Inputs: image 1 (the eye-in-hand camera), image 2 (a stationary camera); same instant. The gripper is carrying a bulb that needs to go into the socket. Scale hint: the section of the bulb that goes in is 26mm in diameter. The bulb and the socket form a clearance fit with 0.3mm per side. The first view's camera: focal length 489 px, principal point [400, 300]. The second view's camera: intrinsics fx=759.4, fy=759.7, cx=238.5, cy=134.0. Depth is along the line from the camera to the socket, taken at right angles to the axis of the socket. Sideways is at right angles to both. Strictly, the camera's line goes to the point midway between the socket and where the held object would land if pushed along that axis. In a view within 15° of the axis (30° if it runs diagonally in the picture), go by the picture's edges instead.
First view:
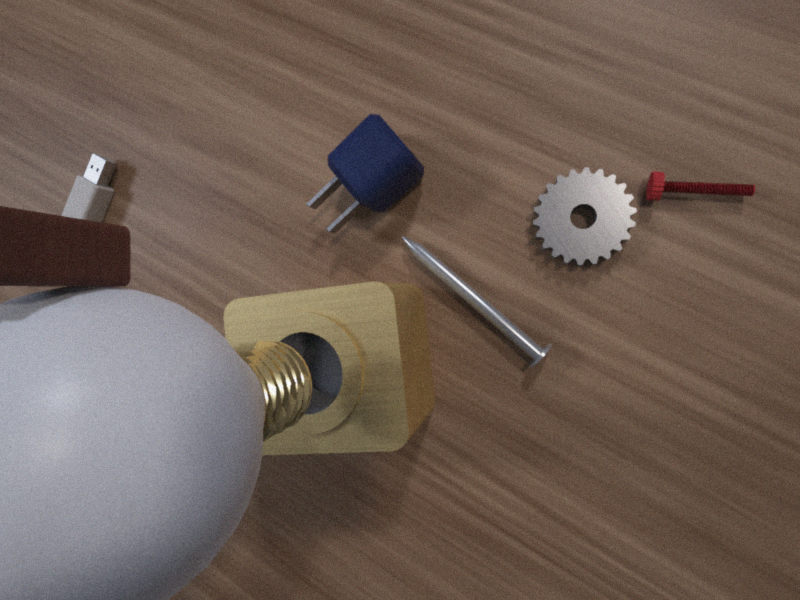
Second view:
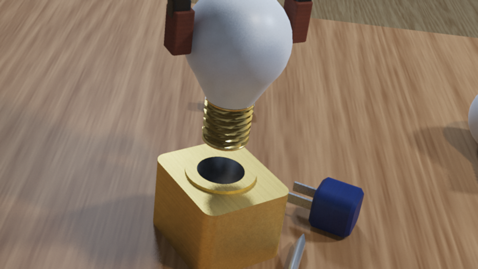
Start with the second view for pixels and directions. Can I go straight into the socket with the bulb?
Yes. It's lined up and straight, so guide it straight in.
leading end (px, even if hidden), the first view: [272, 384]
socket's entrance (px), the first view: [303, 373]
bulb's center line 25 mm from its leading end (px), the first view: [217, 404]
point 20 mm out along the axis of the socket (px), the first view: [272, 384]
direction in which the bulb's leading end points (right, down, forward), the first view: [0.26, -0.02, 0.97]
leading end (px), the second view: [224, 139]
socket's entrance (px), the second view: [220, 169]
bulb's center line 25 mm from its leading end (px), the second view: [230, 98]
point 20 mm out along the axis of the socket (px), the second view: [224, 139]
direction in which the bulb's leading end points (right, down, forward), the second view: [-0.12, 0.85, 0.52]
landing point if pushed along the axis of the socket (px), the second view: [220, 169]
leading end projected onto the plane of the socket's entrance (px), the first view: [303, 373]

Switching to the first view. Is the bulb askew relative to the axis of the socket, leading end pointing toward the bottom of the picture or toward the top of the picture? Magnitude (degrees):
0.0°
